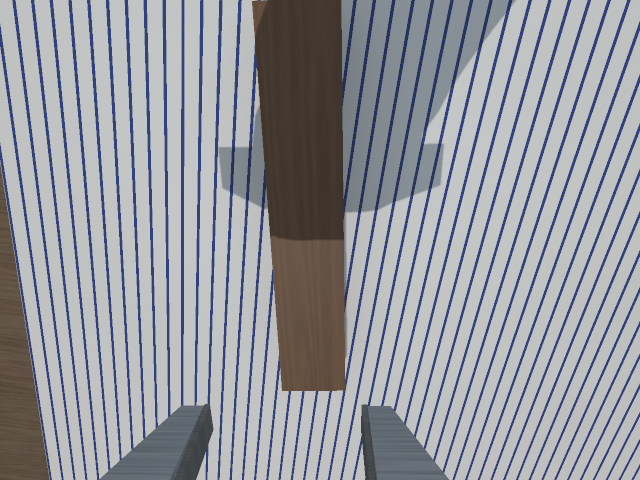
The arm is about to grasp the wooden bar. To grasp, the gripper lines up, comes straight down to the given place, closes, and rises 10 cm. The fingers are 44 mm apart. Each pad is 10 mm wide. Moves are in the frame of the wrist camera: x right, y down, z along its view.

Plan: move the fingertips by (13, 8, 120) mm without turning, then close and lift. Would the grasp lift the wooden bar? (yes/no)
no
